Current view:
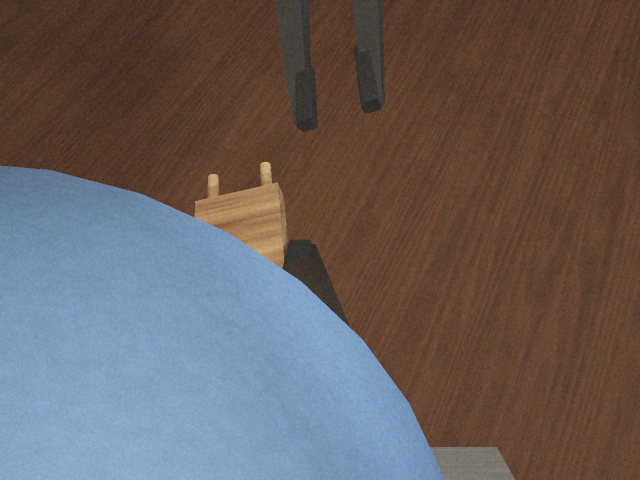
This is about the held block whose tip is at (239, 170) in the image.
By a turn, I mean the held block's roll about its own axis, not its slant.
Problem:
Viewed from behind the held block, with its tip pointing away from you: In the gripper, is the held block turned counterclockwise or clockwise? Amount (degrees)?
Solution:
counterclockwise, 11.9 deg

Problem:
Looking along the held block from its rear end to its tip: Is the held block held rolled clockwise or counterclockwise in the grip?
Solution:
counterclockwise

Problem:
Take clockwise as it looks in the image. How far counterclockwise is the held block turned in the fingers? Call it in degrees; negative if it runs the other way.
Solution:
11.9
